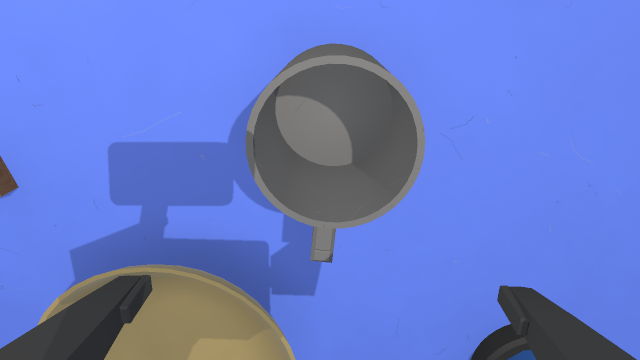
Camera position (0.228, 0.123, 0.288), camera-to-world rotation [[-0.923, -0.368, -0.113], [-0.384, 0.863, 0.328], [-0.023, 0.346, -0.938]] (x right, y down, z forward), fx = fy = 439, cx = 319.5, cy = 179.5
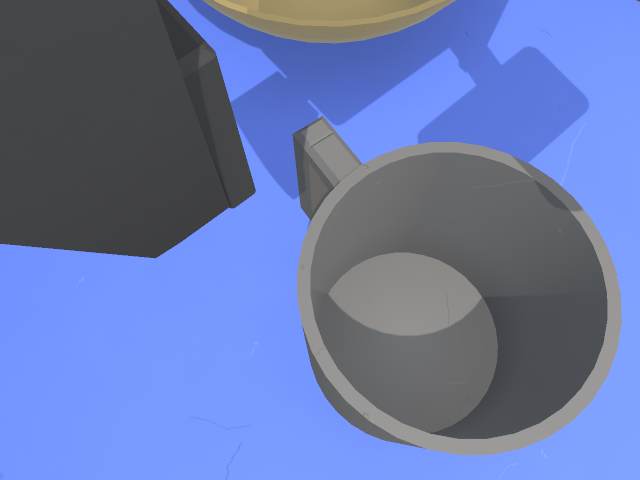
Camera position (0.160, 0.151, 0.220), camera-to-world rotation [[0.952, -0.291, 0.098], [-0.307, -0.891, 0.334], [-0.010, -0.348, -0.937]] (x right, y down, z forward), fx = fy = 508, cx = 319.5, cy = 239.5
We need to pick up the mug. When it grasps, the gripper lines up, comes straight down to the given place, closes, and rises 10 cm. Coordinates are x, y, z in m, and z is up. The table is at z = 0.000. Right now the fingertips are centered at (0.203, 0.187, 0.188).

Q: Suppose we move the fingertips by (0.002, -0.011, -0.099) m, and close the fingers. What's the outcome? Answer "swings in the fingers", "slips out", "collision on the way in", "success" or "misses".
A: success

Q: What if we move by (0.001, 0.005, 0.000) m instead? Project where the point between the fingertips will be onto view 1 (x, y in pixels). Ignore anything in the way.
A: (314, 299)

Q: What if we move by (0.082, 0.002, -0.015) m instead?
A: (54, 163)

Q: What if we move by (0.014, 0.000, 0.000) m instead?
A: (275, 269)
